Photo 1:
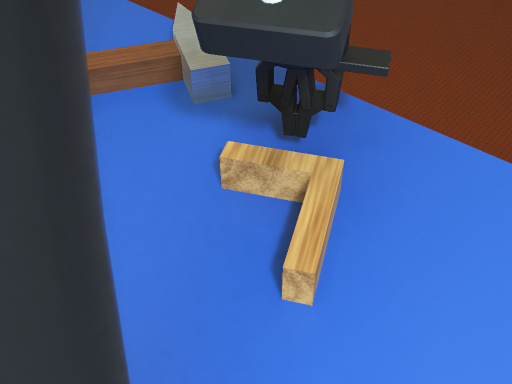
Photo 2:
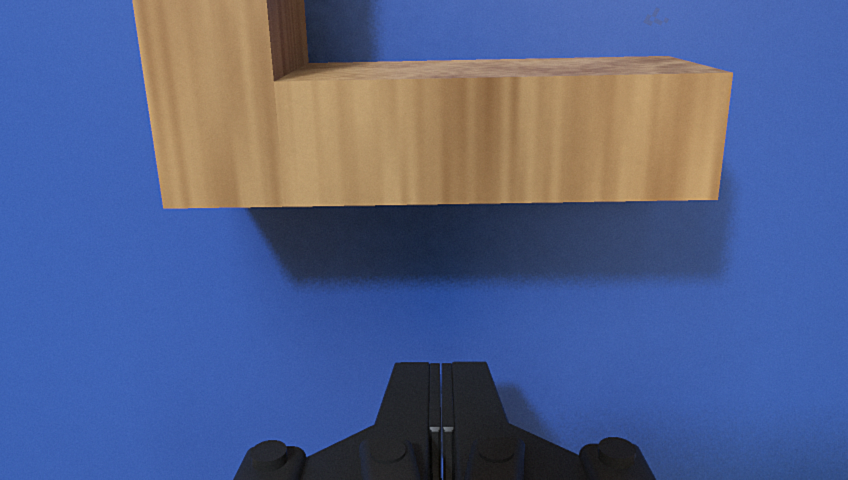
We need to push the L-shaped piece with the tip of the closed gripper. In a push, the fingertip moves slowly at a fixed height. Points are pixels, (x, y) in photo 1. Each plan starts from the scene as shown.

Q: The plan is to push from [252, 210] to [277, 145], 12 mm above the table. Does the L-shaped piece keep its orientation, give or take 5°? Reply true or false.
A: false

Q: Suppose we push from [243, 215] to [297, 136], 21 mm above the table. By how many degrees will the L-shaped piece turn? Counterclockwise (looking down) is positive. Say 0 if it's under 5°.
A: -21

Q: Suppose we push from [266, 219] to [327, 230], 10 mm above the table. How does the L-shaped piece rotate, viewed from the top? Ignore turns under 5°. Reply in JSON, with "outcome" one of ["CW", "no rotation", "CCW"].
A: {"outcome": "CCW"}

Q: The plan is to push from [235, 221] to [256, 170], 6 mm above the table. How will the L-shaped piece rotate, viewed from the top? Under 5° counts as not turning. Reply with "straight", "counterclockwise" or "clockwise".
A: clockwise

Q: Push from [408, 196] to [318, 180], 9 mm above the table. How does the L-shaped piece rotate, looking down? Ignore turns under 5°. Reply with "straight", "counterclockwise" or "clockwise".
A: counterclockwise

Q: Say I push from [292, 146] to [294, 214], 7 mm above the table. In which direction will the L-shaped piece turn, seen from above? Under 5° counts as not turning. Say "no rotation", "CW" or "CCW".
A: no rotation

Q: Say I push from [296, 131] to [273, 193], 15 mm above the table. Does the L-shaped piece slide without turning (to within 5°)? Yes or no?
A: No

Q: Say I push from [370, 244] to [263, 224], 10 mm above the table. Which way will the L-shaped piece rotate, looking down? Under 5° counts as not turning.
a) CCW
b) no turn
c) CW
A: c

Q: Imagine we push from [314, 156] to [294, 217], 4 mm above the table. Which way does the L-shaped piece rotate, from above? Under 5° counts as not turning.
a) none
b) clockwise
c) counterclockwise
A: a

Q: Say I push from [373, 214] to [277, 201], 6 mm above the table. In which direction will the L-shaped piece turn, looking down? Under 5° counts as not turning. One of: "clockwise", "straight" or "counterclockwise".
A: counterclockwise
